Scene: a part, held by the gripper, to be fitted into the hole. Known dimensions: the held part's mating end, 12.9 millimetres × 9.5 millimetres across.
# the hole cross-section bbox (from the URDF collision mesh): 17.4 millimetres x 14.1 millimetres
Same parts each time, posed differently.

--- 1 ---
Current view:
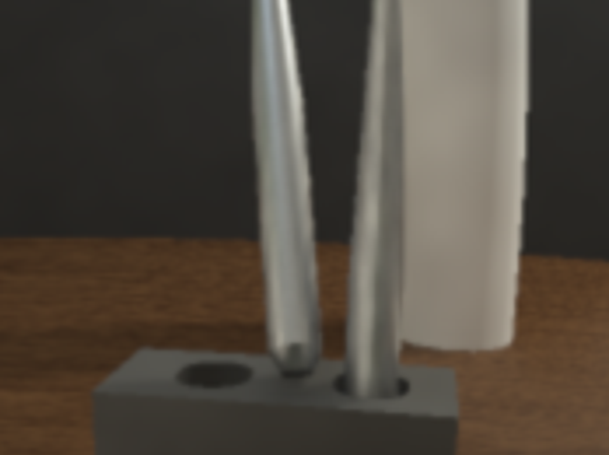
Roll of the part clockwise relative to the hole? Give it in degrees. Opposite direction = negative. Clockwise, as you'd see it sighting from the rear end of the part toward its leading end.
-3

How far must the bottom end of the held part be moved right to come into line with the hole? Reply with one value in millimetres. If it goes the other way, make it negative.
-15.0

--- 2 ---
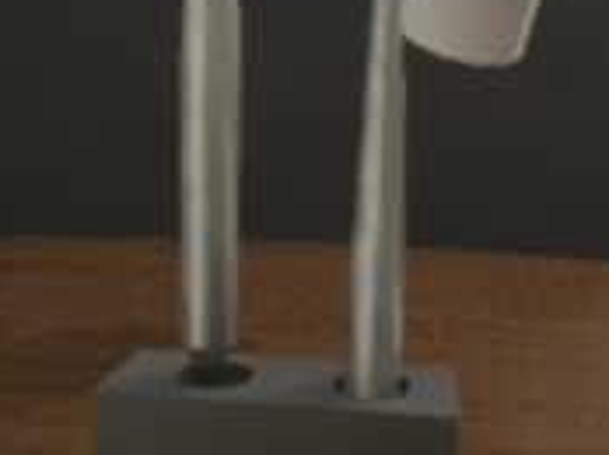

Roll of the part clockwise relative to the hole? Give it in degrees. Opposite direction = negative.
0

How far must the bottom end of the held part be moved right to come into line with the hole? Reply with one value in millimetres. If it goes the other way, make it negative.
+1.0

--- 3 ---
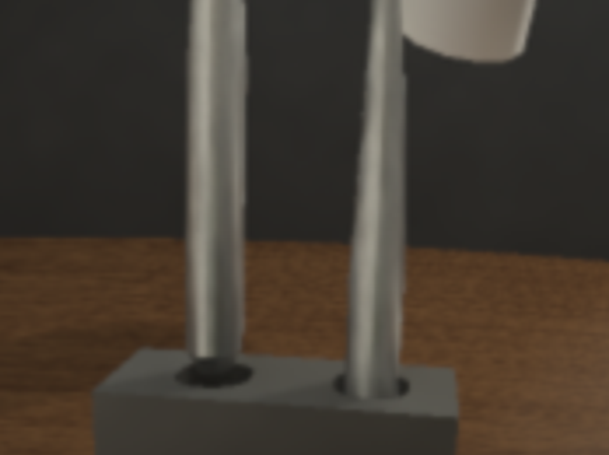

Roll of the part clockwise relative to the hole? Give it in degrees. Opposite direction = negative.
0

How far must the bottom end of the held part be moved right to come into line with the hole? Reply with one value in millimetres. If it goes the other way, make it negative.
0.0

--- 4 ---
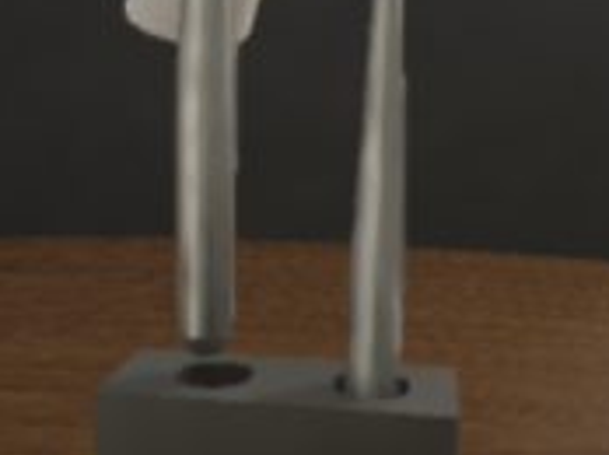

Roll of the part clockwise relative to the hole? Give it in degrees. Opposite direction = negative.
0

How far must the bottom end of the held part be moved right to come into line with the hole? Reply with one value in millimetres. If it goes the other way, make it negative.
+1.6

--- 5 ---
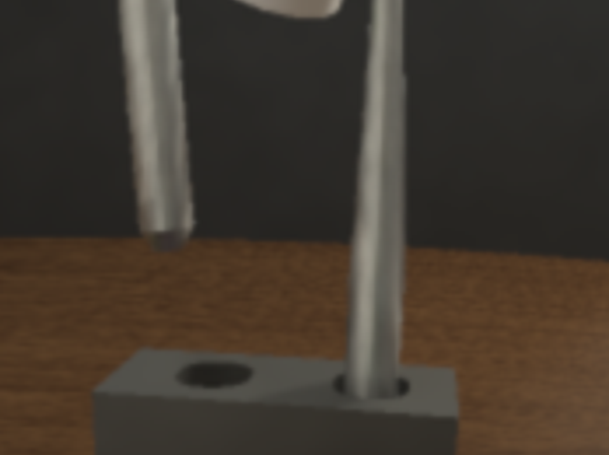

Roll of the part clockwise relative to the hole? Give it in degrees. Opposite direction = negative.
-13

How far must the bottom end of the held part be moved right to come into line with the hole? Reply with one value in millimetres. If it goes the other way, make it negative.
+8.3

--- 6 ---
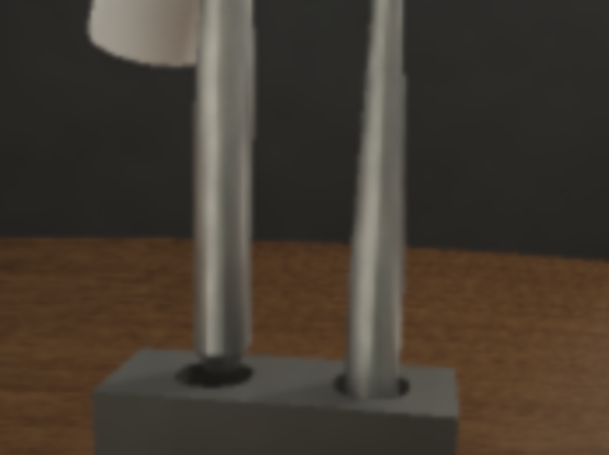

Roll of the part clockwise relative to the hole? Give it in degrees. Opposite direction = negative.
0

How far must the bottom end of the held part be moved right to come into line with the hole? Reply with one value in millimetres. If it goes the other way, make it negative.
-1.4

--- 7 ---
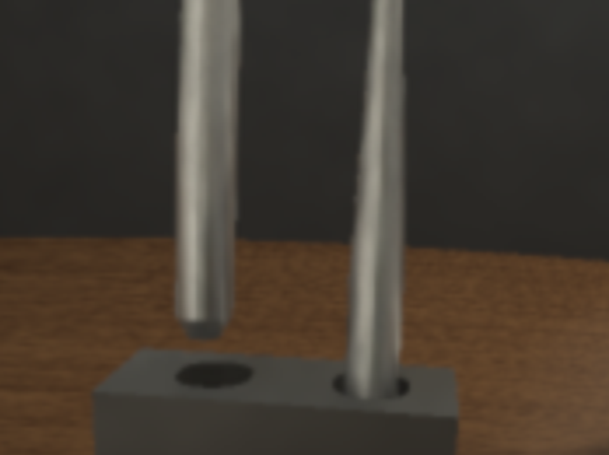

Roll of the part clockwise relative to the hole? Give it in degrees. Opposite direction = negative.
+2

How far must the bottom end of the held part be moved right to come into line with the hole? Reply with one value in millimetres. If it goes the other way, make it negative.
+1.8

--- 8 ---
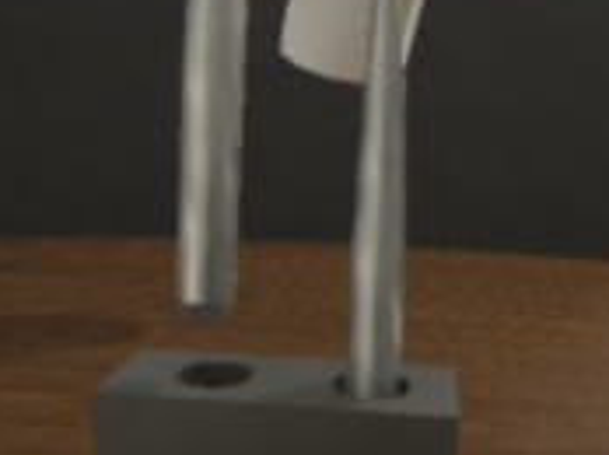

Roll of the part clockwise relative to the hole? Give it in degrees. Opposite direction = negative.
+3

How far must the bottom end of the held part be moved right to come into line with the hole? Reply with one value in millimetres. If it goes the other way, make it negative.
+1.7
